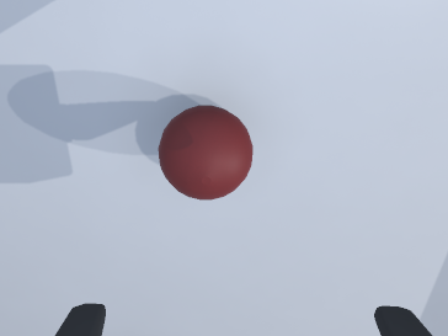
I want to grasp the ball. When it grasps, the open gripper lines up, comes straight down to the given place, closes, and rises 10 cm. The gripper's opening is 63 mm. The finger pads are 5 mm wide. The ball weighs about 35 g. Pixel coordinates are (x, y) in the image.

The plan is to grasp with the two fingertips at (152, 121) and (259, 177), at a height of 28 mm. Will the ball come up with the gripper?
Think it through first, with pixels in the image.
Way in: clear.
The fingers overlap it by 20 mm from their tips.
Width at the pads: 45 mm
Once gripped, the pads press on it about 15° from head-on.
Weight: about 35 g
Center of mass: (205, 152), 4 mm horizontally from the middle of where it's gripped
The pads can hold that.
Answer: Yes
